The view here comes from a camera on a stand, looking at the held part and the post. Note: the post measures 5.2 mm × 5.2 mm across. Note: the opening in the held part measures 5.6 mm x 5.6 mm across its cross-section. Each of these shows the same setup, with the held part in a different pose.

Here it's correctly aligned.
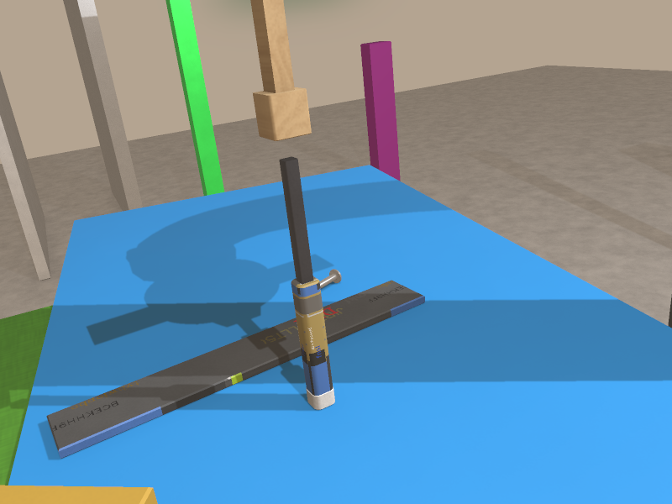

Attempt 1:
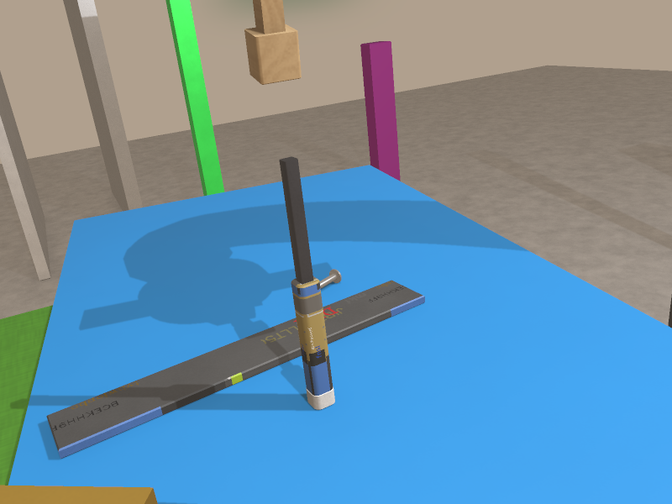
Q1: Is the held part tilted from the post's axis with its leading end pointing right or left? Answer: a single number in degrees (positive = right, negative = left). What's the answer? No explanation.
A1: -2

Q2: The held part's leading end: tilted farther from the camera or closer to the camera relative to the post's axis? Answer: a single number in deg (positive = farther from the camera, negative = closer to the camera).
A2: 10

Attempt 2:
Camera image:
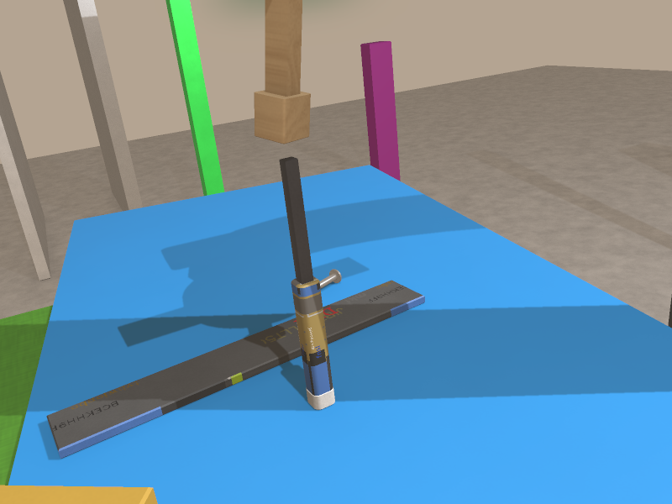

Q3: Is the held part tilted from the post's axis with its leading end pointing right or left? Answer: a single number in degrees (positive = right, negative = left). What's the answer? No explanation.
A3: -8

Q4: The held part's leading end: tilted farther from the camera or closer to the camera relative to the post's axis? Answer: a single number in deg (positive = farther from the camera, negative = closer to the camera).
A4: 5

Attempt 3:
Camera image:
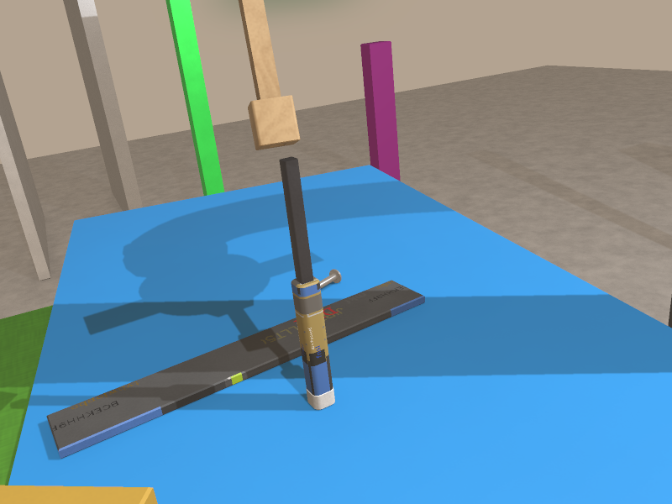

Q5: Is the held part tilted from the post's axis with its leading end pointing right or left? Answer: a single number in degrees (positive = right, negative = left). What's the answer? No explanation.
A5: 3

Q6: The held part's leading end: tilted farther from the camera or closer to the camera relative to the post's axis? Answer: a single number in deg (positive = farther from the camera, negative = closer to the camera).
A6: -16

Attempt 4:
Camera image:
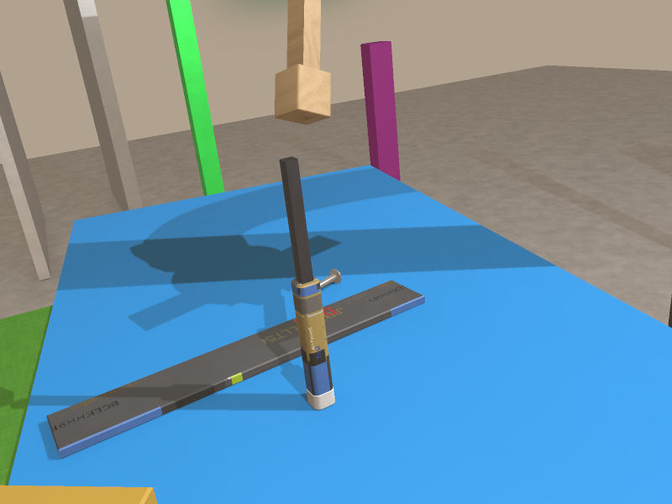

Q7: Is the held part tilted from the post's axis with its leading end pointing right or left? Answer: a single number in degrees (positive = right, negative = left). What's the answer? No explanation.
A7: -8

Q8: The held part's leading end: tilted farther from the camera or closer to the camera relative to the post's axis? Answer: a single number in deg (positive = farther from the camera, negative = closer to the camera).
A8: -24

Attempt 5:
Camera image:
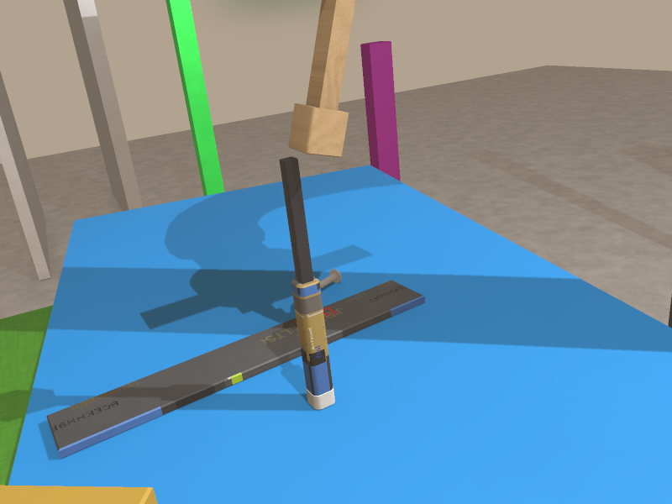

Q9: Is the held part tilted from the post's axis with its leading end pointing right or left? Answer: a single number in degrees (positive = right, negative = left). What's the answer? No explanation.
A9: -16

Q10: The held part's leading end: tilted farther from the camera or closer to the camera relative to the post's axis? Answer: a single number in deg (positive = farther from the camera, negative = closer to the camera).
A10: -6

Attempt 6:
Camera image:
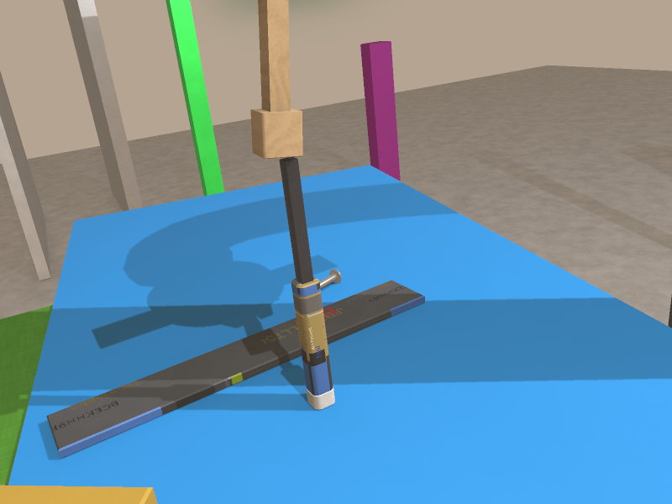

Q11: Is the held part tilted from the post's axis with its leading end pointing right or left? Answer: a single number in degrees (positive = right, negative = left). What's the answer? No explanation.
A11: -6

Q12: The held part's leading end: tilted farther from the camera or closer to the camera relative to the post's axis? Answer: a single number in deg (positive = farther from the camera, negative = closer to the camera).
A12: -3

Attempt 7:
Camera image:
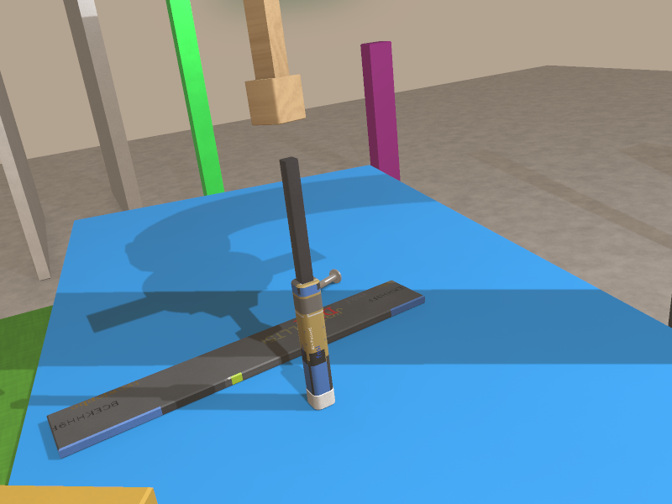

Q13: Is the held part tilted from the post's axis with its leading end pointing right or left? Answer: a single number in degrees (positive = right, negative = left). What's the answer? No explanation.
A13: 1

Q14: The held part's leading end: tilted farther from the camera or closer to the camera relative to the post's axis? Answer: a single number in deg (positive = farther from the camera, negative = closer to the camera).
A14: -4
